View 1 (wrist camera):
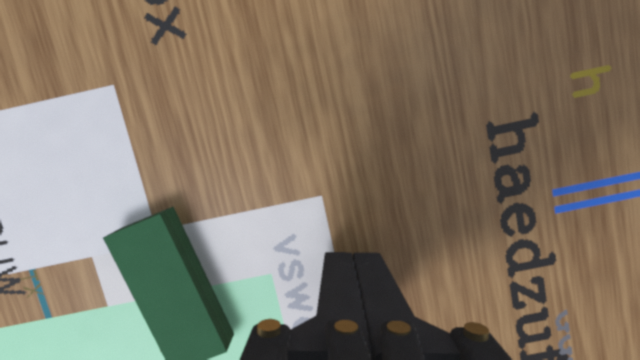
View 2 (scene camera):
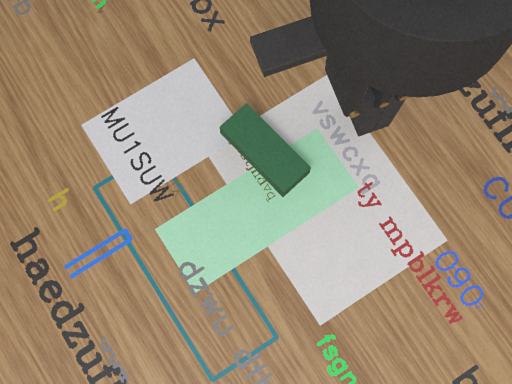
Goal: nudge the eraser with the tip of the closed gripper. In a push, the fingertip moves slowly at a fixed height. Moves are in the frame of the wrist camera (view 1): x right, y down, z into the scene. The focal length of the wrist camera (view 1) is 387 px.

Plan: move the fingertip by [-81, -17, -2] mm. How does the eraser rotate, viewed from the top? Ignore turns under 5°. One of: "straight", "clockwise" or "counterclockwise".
counterclockwise

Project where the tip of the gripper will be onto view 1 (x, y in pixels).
[105, 235]

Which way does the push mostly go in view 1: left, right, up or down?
left

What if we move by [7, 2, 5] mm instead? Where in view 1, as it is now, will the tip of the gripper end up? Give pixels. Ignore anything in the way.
[371, 288]

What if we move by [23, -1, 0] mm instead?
[421, 283]
